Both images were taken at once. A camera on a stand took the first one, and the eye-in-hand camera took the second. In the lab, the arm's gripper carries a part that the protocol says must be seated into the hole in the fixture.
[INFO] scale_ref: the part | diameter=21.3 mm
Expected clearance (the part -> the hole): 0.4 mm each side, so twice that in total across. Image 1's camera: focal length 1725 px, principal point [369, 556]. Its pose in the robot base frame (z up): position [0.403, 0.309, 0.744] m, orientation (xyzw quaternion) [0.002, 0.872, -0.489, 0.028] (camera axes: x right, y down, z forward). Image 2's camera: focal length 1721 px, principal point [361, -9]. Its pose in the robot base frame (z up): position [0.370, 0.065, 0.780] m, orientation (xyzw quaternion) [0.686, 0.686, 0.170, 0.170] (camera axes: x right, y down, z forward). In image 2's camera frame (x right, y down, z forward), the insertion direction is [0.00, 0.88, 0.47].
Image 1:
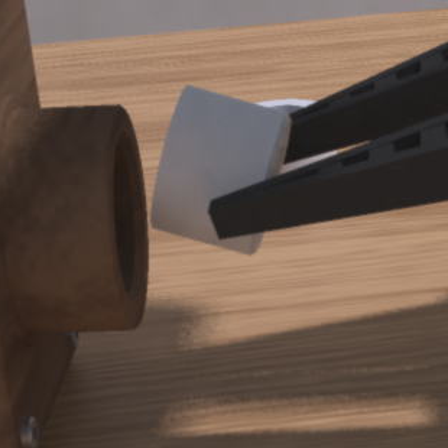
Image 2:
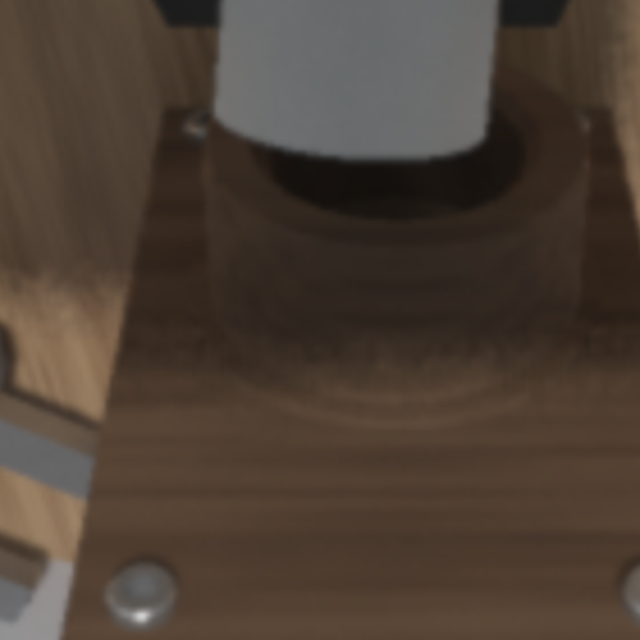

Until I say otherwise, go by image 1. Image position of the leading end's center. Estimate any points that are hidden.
[170, 157]
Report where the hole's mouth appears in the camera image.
[129, 218]
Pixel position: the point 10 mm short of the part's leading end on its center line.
[236, 175]
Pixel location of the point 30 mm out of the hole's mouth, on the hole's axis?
[332, 210]
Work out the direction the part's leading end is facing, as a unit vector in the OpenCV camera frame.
[-0.96, -0.26, -0.04]
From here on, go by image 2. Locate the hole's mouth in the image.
[395, 135]
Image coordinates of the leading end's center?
[350, 119]
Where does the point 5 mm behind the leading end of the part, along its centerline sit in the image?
[355, 57]
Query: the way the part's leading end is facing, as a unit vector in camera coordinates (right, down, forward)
[-0.08, 0.98, 0.19]
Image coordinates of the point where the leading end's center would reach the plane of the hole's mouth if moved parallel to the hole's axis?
[350, 187]
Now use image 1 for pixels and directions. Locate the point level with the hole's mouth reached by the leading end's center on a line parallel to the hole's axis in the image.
[126, 159]
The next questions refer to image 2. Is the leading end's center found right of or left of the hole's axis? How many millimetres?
4 mm left
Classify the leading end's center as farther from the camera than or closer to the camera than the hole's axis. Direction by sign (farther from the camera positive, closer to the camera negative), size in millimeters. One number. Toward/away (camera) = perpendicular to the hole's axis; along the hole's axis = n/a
-8
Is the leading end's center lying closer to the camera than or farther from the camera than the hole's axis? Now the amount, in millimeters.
8 mm closer
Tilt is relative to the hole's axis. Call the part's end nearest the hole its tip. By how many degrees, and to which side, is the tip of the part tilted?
4° to the left
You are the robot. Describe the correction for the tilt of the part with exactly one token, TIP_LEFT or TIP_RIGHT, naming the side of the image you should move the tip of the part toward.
TIP_RIGHT
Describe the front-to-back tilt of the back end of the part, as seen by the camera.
Leaning away from the camera
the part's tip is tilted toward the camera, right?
yes
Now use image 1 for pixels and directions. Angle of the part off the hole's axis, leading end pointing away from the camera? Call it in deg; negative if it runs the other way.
-1
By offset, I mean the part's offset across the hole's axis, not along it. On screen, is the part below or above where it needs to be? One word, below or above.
above
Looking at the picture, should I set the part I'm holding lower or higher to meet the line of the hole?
lower
